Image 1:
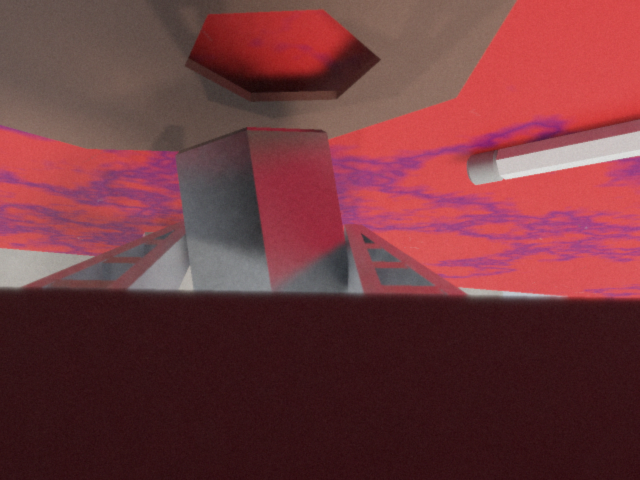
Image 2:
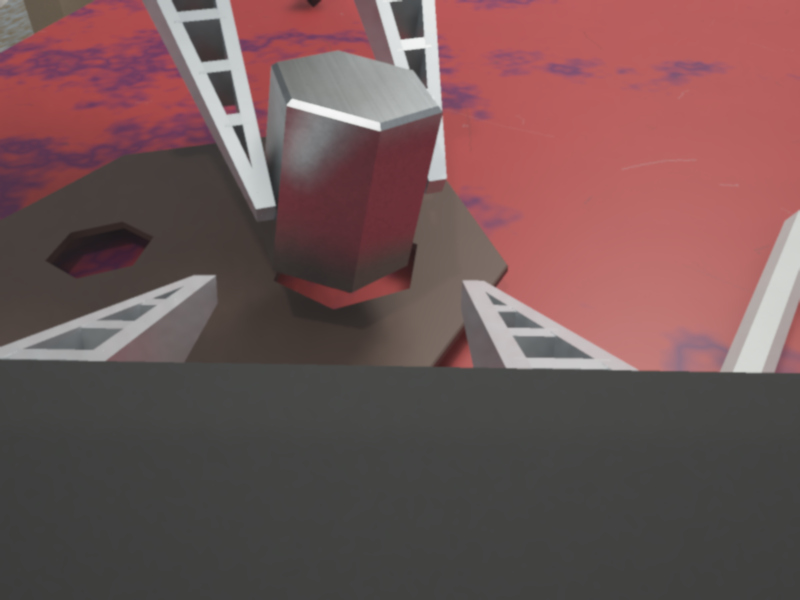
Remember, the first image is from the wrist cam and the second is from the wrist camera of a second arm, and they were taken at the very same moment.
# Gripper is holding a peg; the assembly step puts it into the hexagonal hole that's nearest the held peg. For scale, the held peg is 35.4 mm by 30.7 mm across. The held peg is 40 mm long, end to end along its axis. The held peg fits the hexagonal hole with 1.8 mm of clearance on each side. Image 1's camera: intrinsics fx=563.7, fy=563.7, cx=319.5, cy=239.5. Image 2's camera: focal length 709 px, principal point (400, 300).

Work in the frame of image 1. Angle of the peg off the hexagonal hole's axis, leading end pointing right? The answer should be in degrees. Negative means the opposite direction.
-11

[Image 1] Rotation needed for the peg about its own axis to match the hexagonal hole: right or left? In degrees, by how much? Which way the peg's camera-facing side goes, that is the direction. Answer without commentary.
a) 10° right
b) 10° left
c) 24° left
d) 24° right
d

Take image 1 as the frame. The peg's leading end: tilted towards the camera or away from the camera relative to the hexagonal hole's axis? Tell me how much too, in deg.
towards, 4°

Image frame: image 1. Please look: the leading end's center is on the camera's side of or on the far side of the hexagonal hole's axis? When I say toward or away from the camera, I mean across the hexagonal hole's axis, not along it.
far side

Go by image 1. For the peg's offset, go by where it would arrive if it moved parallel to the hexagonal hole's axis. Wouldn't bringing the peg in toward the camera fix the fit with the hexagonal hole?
Yes

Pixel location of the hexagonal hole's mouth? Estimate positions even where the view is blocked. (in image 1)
(281, 62)

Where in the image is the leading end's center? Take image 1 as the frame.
(254, 151)

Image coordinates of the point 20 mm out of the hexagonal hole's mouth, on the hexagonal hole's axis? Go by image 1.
(278, 158)

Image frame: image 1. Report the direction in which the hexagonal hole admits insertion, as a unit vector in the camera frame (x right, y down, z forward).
[0.02, -0.98, 0.20]

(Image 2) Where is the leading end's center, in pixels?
(332, 247)

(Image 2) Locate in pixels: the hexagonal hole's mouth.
(347, 261)

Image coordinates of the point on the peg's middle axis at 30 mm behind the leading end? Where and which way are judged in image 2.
(350, 128)

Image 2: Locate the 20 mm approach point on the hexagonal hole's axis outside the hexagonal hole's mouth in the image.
(343, 193)

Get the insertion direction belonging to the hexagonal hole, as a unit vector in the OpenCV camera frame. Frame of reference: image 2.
[0.01, 0.79, 0.61]

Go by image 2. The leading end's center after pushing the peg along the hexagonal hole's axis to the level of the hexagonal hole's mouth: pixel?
(336, 295)

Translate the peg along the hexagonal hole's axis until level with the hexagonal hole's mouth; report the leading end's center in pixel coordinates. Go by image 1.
(257, 91)

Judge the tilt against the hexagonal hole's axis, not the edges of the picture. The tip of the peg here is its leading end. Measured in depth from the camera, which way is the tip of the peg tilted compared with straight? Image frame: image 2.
Away from the camera
